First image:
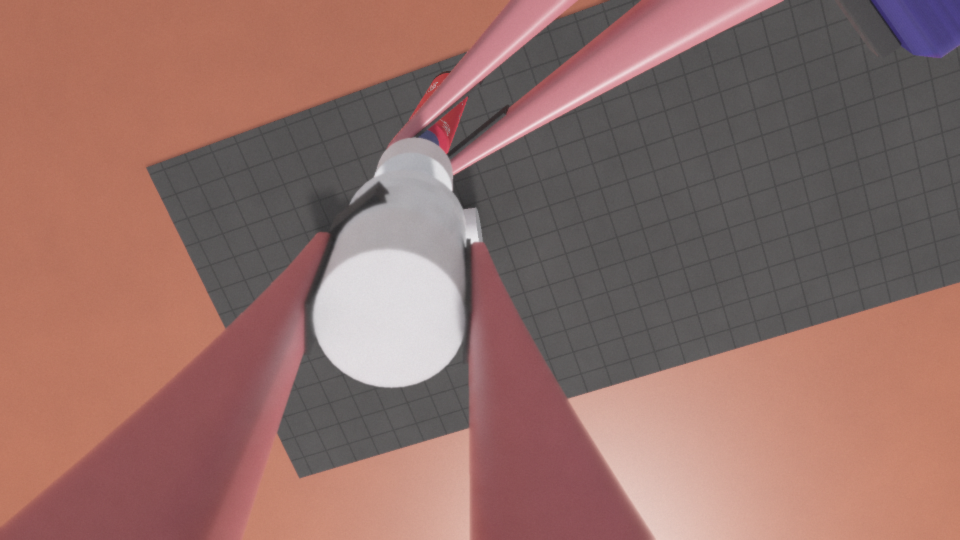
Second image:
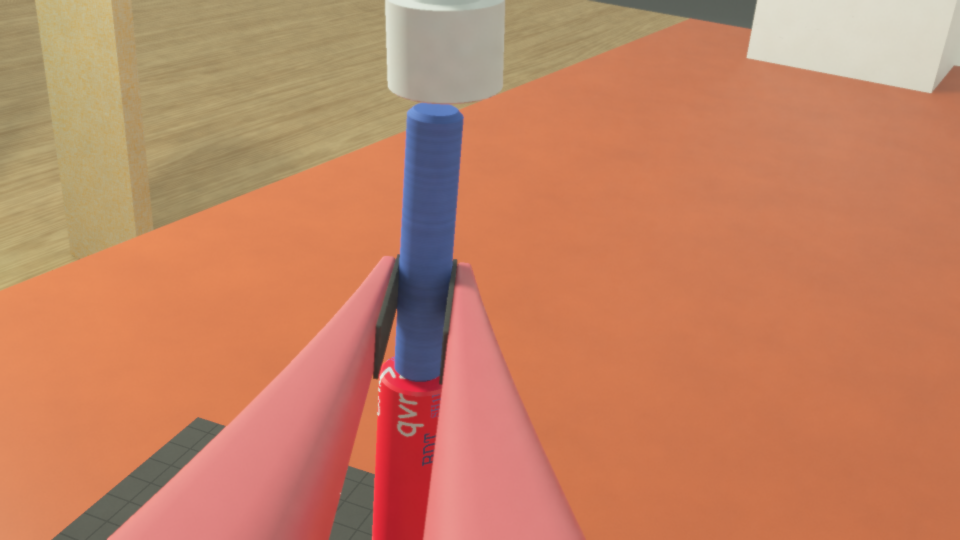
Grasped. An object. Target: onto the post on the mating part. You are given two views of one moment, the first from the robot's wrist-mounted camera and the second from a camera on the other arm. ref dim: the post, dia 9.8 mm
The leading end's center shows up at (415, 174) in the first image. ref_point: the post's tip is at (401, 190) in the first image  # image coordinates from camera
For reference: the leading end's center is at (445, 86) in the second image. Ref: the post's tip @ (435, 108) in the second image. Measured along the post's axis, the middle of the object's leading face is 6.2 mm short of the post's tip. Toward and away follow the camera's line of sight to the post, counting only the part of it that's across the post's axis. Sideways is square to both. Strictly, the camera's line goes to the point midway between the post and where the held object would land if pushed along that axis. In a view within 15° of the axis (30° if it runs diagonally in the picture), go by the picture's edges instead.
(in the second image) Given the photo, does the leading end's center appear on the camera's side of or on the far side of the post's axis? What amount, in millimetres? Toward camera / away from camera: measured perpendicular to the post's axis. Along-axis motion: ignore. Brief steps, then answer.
The second image: leading end at (445, 86), post at (435, 108)
The first image: leading end at (415, 174), post at (401, 190)
Let g be the gap along the axis, d the offset away from the second image's camera, and s the offset to the right in the second image
s ≈ 1.4 mm
In the second image it looks 3.7 mm out along the axis: 0.95 g + 0.3 d = 3.7
In the first image it looks -5.2 mm out along the axis: 0.3 g + 0.89 d - 0.33 s = -5.2
Solving: g = 6.2 mm, d = -7.4 mm
Final answer: camera's side, 7.4 mm
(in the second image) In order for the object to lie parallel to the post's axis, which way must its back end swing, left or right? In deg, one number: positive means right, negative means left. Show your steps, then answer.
Leading end at (445, 86)
10 mm back along its center line: (445, 25)
If it were straight, that would be at (449, 24)
The difference has a component of 4.3 px left
At about 6.34 px/mm, that's 4.3 / 6.34 = 0.7 mm
Its back end leans asin(0.7 / 10) = 4° that way, so its leading end points right
Final answer: 4
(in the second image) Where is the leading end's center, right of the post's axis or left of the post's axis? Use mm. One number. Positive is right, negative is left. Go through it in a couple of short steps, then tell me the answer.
Leading end at (445, 86), post at (435, 108)
Gap along the axis ≈ 6.2 mm
Pushed straight on, it lands at (442, 122)
Its miss has a component of 8.0 px right
Scale that way ≈ 5.93 px/mm
Offset = 8.0 / 5.93 = 1.3 mm
Final answer: 1.3
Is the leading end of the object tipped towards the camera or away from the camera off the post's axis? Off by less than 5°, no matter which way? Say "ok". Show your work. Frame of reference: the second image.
If it were straight, the object would be seen about 74° from end-on
It's seen about 72° from end-on
Its back end leans 74 - 72 = 2° towards the camera, so its leading end points away from the camera
Final answer: ok
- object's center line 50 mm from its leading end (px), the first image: (402, 245)
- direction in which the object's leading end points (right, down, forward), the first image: [-0.02, -0.36, 0.93]
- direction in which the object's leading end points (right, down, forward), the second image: [-0.02, 0.88, 0.47]
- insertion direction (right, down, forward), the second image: [-0.08, 0.90, 0.44]
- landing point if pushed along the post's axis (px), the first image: (417, 168)
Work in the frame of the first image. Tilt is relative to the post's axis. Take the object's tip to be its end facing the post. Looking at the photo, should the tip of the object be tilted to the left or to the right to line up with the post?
To the right.
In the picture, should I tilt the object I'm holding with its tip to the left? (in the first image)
No
